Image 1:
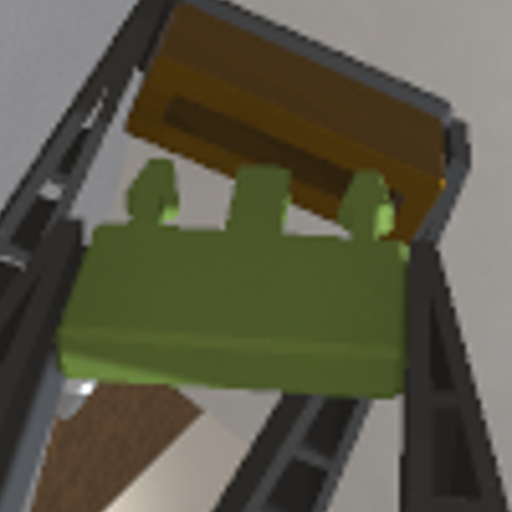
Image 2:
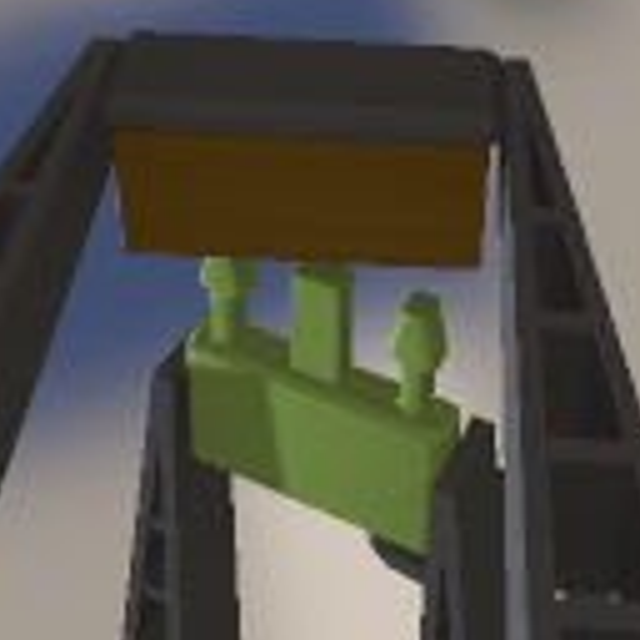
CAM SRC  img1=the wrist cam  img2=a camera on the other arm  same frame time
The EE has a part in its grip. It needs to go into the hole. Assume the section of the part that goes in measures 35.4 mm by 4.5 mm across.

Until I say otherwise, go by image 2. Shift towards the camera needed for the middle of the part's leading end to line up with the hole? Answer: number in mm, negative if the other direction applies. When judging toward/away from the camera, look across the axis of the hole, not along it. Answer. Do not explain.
-1.1
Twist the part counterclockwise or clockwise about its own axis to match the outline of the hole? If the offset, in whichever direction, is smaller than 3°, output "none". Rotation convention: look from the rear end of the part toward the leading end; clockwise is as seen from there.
clockwise
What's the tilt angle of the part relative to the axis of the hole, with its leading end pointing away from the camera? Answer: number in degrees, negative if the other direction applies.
0
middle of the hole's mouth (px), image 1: (284, 158)
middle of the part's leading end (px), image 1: (264, 178)
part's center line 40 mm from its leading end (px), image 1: (230, 362)
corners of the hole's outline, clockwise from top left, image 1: (174, 92), (406, 195), (391, 221), (160, 121)
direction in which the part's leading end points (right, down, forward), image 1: [0.04, -0.47, 0.88]
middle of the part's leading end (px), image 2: (321, 268)
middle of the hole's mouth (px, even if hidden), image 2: (306, 227)
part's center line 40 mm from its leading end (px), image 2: (319, 485)
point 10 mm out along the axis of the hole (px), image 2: (306, 287)
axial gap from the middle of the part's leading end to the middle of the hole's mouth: 5.8 mm
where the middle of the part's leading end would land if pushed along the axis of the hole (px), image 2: (322, 233)
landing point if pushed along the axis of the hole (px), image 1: (268, 157)
